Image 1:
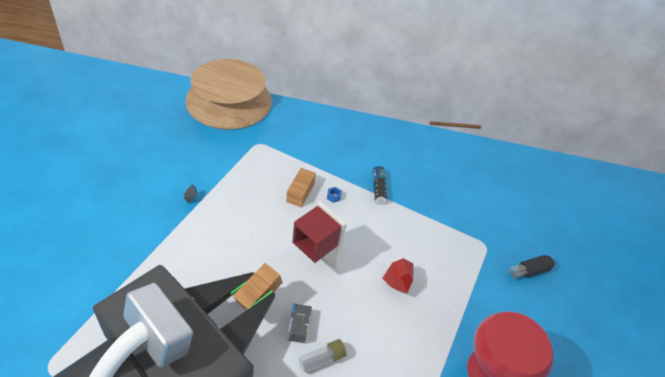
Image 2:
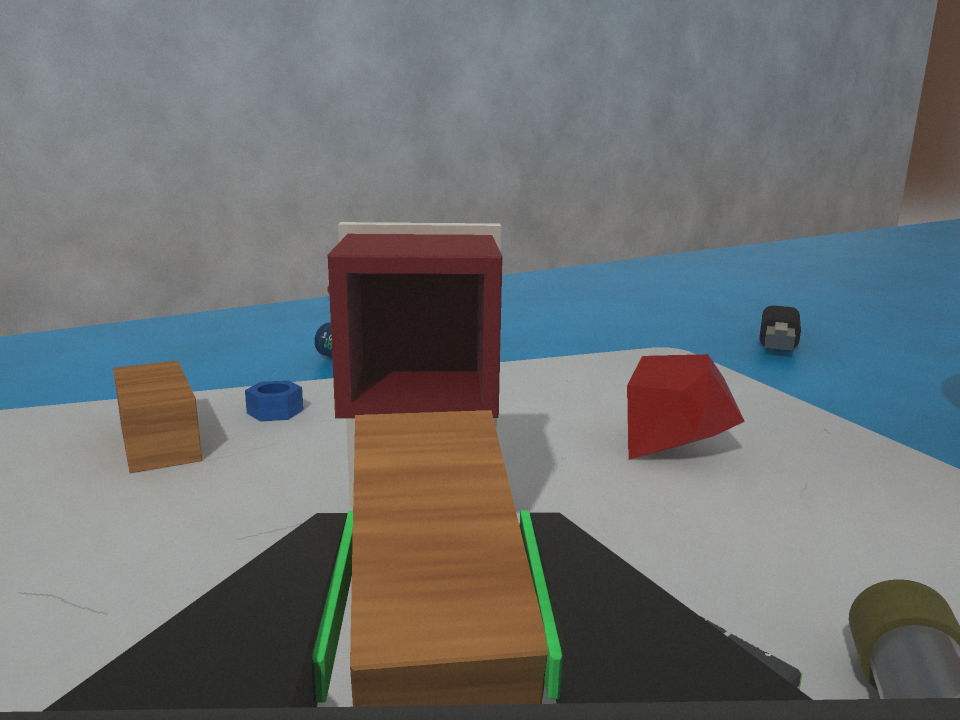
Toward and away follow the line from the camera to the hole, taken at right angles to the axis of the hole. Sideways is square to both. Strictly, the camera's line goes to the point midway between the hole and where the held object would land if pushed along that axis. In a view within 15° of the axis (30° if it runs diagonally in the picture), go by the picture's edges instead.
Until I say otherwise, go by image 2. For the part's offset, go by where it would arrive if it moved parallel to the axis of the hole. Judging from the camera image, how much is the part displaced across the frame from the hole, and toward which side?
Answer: 3 mm toward the right

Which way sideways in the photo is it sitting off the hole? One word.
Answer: right

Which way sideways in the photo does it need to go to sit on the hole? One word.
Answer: left

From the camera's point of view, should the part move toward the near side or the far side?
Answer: Toward the near side.

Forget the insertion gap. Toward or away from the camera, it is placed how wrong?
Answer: Too far away from the camera

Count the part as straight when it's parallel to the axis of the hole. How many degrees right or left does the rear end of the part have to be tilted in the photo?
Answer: 6° left.

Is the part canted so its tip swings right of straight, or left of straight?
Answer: Left

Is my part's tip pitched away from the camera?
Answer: No.

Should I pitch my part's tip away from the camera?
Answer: Yes.
